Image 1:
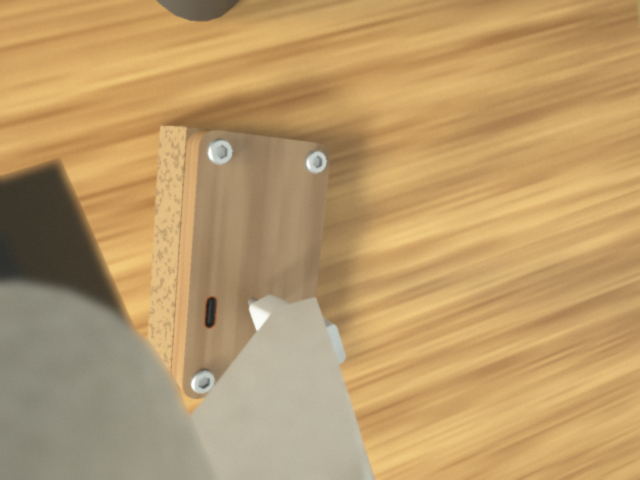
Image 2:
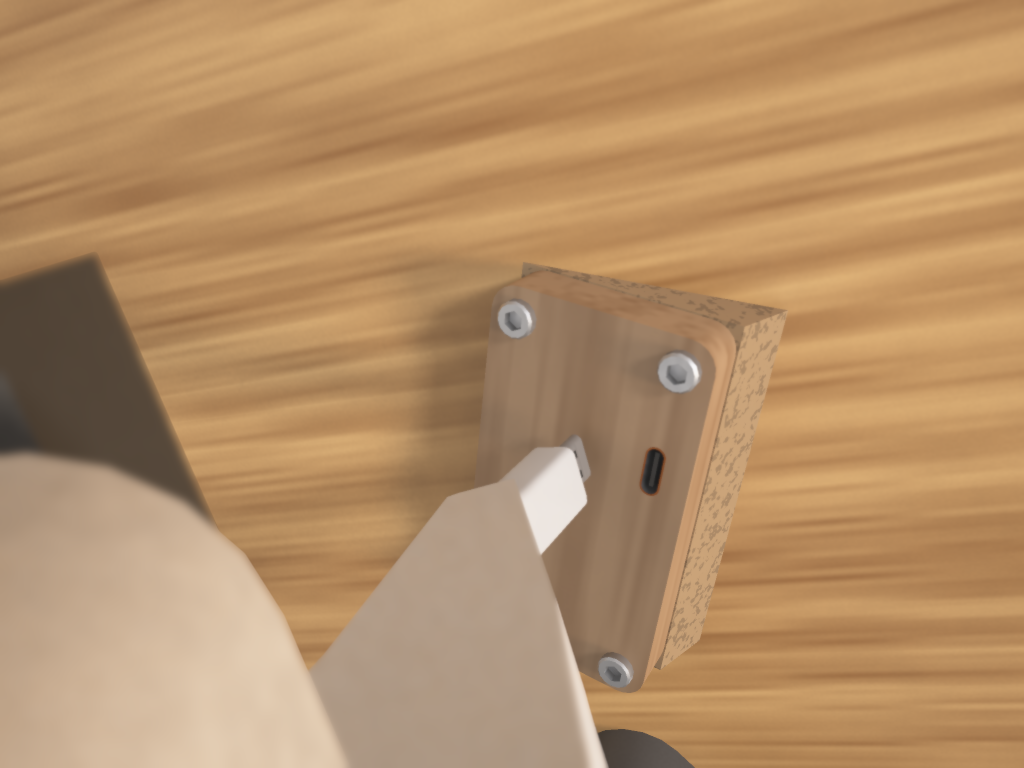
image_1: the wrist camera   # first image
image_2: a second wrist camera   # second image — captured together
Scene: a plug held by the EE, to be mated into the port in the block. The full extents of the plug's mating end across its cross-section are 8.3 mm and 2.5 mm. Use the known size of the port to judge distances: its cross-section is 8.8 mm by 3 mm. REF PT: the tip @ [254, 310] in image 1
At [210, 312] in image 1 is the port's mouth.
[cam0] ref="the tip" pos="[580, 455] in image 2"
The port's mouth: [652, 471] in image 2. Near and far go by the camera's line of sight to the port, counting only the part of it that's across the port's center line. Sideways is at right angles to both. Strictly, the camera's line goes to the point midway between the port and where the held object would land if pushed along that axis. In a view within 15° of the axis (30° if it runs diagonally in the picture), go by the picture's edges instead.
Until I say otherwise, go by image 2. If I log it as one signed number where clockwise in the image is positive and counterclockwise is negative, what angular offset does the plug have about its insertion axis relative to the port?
-24°
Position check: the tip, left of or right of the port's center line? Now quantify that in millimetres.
left, 11 mm
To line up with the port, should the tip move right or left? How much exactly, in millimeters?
right, 11 mm
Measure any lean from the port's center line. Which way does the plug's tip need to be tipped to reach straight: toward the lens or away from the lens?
Away from the lens, by 3°.
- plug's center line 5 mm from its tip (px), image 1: [262, 314]
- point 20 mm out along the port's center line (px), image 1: [239, 336]
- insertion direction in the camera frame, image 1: [-0.51, -0.17, 0.84]
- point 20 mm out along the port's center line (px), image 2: [601, 529]
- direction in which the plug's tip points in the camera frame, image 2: [0.52, -0.40, 0.76]
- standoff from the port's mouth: 2 mm
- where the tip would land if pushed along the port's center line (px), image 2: [586, 449]
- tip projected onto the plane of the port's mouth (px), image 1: [251, 308]
